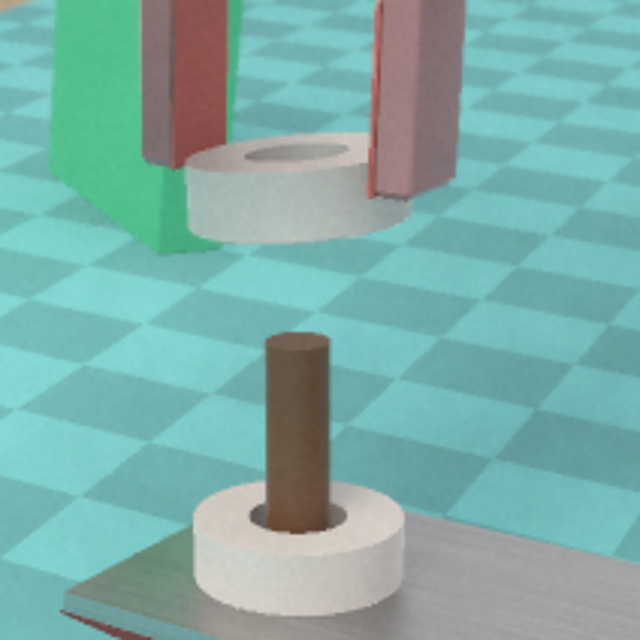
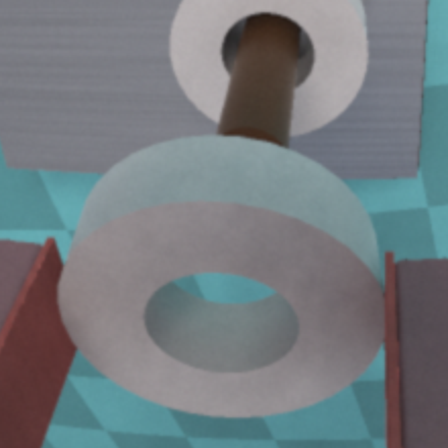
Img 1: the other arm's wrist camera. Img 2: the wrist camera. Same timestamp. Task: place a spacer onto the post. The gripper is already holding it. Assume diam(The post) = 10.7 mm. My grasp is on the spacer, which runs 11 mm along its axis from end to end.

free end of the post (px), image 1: (297, 340)
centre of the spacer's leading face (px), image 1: (299, 220)
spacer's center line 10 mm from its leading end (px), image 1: (296, 158)
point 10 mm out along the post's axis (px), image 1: (297, 281)
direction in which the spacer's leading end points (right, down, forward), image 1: [0.11, 0.94, 0.31]
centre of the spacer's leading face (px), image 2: (226, 256)
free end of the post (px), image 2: (249, 159)
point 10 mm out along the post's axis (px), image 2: (241, 204)
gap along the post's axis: 20.3 mm
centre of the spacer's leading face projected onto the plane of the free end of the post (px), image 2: (244, 156)
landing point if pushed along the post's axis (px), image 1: (299, 342)
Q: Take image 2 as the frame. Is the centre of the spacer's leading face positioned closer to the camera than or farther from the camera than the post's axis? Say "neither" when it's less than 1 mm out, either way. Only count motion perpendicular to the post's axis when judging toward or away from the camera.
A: neither
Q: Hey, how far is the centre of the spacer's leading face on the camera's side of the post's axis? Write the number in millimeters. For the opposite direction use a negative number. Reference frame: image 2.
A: 0.3
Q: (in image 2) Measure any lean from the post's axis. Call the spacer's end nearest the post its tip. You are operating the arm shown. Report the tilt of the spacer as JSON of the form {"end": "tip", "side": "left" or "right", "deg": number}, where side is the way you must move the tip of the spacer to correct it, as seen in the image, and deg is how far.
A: {"end": "tip", "side": "right", "deg": 3}
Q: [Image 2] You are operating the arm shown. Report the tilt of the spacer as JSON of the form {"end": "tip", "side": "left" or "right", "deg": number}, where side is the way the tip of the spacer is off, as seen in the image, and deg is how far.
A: {"end": "tip", "side": "left", "deg": 3}
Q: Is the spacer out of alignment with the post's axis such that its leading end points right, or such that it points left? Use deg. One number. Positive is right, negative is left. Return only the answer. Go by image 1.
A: 3
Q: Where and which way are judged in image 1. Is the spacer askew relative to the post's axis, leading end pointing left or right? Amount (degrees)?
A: 3° right
